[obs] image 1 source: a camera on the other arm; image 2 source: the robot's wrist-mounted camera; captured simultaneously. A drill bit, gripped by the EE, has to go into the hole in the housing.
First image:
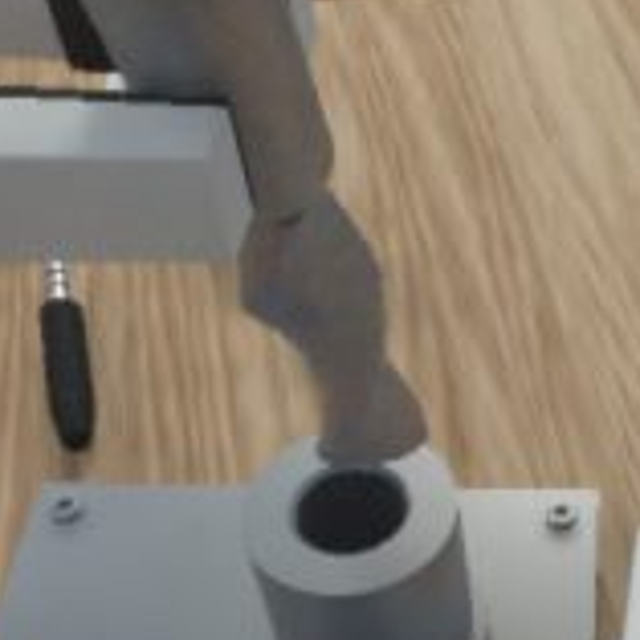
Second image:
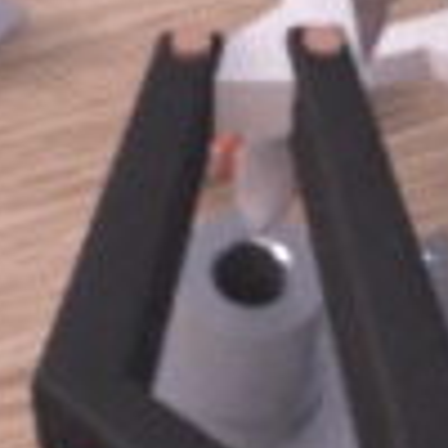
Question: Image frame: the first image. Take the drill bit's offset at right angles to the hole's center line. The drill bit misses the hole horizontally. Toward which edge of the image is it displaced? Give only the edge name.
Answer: right

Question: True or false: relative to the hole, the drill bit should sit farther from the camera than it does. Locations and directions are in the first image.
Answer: True

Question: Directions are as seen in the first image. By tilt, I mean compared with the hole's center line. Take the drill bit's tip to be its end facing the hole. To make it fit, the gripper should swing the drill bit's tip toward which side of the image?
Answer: Left

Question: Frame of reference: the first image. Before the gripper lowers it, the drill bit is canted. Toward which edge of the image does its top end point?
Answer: Left

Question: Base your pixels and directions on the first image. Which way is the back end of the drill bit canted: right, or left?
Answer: It's canted left.

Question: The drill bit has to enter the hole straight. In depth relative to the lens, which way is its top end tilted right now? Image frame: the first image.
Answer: Toward the lens

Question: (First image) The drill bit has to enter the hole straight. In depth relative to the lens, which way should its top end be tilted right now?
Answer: Away from the lens

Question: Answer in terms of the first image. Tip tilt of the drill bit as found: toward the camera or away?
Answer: As found, the tip is tilted 15° away from the camera.
